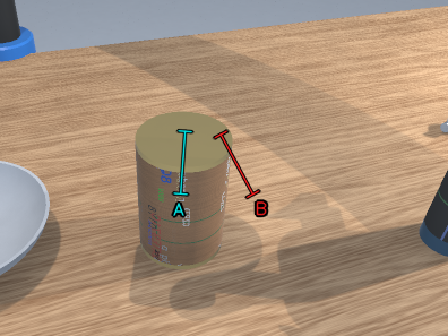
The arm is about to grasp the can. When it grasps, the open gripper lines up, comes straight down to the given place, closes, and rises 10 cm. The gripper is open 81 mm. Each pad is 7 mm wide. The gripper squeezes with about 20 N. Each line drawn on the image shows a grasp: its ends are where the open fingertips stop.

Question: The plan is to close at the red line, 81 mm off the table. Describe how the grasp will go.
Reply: The fingers miss it, and close on air.
